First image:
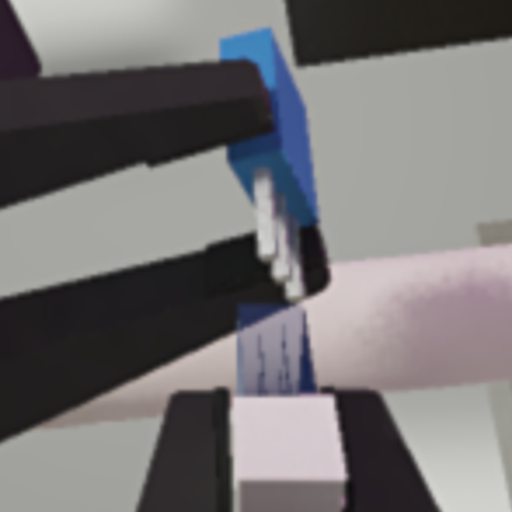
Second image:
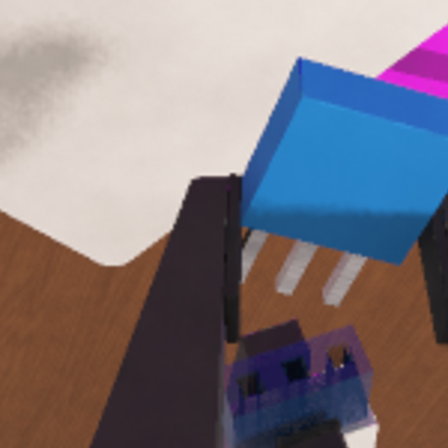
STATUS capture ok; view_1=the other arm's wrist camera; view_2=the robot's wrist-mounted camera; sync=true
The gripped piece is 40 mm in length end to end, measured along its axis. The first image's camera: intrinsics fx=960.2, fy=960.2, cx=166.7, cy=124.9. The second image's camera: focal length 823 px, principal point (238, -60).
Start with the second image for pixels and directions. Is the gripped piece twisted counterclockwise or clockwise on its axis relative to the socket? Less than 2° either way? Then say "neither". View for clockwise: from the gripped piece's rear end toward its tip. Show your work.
Across its tip, its midline runs from (228, 273) to (337, 299)
Matched to the socket, that would run from (230, 290) to (332, 283)
So it's rolled about 19° clockwise
So: clockwise
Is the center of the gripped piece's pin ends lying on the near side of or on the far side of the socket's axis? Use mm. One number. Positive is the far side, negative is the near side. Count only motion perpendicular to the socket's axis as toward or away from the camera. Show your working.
The second image: tip at (283, 286), socket at (295, 369)
The first image: tip at (283, 279), socket at (268, 367)
Let g be the gap along the axis, d the offset away from the second image's camera, and s the offset to the right in the second image
s ≈ -2.4 mm
In the second image it looks 11.4 mm out along the axis: 0.47 g + 0.88 d + 0.01 s = 11.4
In the first image it looks 13.1 mm out along the axis: 0.76 g + 0.19 d + 0.62 s = 13.1
Solving: g = 18.4 mm, d = 3.2 mm
So: 3.2
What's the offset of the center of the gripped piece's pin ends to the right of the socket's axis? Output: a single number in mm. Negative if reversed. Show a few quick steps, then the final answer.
Tip at (283, 286), socket at (295, 369)
Gap along the axis ≈ 18.5 mm
Pushed straight in, it lands at (281, 350)
Its miss has a component of 14.4 px left
Scale that way ≈ 5.92 px/mm
Offset = 14.4 / 5.92 = 2.4 mm
So: -2.4
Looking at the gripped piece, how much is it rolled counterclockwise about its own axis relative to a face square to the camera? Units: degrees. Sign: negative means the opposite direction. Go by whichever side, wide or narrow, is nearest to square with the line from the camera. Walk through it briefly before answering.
Across its tip, its midline runs from (228, 273) to (337, 299)
Square to the camera, that would run from (233, 254) to (334, 320)
So it's rolled about 26° counterclockwise
So: 26
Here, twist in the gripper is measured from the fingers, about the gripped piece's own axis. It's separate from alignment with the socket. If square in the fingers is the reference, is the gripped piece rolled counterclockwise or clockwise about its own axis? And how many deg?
1° counterclockwise
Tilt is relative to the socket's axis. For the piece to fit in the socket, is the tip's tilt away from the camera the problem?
No
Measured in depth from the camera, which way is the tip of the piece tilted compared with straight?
Toward the camera
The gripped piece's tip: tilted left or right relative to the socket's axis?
left
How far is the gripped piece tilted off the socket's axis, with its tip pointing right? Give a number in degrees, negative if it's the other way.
-19
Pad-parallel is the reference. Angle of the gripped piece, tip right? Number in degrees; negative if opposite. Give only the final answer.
-20
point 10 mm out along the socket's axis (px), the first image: (263, 314)
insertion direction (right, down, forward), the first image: [-0.01, 0.57, -0.82]
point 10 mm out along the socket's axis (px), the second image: (296, 336)
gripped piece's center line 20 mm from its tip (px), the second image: (330, 200)
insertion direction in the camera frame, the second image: [0.02, 0.83, 0.56]
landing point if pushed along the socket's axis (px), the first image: (295, 372)
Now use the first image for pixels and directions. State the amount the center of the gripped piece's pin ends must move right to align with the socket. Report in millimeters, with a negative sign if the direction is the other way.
-3.7
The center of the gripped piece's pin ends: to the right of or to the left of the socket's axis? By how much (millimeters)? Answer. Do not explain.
3.7 mm right
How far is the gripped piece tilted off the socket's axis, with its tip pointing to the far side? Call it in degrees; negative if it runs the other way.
21
